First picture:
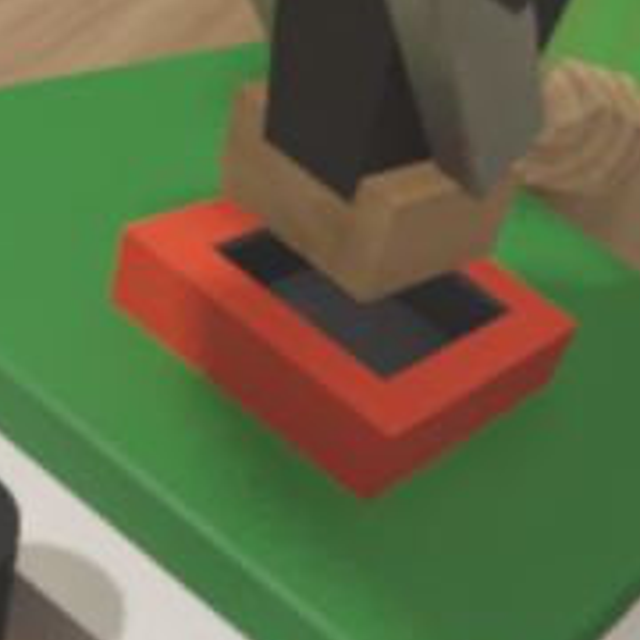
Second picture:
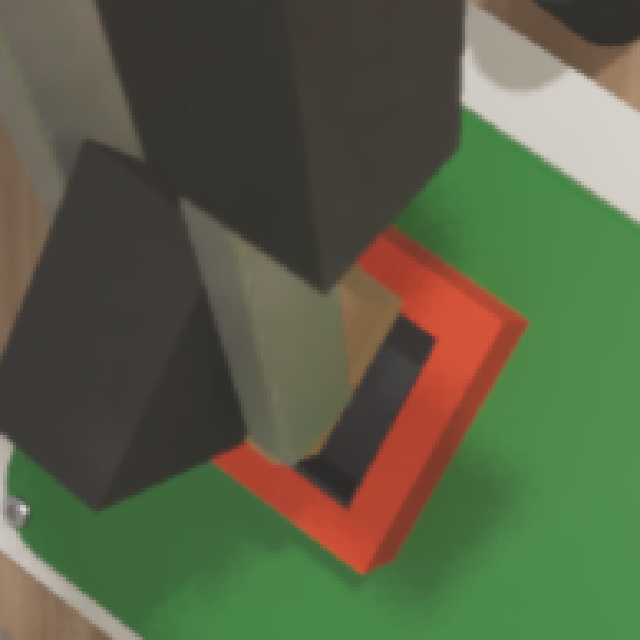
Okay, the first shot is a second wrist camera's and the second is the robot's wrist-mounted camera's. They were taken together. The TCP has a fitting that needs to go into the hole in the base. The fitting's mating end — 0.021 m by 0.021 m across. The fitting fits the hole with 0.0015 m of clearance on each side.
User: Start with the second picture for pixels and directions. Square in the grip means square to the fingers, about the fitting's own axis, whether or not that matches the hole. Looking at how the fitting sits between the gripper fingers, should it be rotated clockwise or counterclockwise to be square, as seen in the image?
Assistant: Counterclockwise

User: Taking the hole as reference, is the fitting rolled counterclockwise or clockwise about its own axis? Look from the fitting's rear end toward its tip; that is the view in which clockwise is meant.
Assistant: clockwise

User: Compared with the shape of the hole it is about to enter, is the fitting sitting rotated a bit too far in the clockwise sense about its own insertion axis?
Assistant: Yes

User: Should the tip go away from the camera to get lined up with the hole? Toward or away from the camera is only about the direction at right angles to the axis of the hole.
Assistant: yes

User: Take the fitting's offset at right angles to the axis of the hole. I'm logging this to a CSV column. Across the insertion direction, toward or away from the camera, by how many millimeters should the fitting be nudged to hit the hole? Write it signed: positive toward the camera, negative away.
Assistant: -3.4

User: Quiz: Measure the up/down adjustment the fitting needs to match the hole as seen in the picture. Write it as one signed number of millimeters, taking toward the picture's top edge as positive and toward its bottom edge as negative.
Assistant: -5.5 mm

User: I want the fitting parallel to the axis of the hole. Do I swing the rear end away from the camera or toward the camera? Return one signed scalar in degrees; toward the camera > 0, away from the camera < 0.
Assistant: -1.0

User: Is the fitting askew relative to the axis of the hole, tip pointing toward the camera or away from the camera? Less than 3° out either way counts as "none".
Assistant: none

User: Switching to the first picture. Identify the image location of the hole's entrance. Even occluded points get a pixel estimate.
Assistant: (370,280)

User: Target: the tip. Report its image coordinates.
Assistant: (358,225)

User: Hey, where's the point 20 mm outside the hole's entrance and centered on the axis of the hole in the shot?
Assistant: (421,130)

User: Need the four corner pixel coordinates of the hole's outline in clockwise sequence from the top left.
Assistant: (218,248), (358,198), (506,309), (383,375)

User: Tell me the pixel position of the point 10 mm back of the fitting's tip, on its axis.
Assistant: (383,144)

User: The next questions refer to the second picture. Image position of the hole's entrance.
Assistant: (314,373)

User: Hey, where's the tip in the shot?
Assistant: (296,327)

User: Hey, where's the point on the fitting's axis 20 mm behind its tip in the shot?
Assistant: (205,331)

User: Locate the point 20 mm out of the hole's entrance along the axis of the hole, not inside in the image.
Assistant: (230,380)

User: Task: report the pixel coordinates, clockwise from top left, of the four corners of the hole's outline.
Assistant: (281,235), (431,341), (345,502), (209,401)

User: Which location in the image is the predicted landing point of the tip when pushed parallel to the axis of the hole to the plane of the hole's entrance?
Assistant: (334,326)

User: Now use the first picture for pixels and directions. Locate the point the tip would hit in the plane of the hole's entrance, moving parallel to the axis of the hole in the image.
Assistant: (334,297)

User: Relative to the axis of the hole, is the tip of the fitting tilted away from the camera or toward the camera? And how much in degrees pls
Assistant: 0.8° toward
